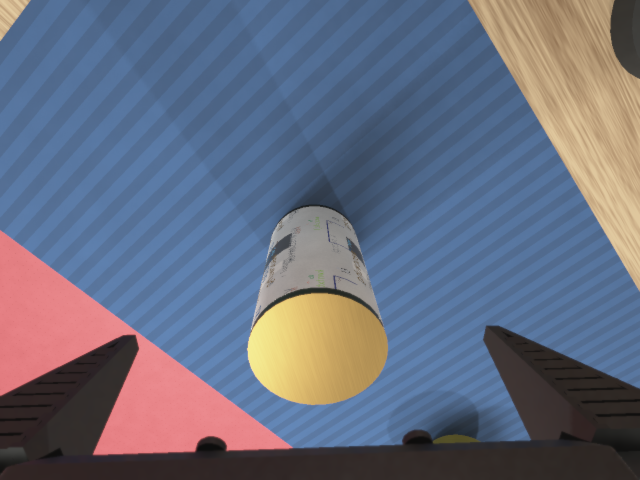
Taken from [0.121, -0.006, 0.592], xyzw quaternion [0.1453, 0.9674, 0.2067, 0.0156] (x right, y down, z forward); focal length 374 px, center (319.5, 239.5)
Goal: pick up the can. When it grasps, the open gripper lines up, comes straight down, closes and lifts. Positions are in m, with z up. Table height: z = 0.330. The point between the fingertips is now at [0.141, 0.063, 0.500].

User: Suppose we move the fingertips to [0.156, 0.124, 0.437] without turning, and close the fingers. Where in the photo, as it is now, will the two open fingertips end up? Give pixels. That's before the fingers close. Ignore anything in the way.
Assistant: [217, 358] and [417, 353]

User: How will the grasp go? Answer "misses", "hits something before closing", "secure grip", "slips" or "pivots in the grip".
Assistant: secure grip
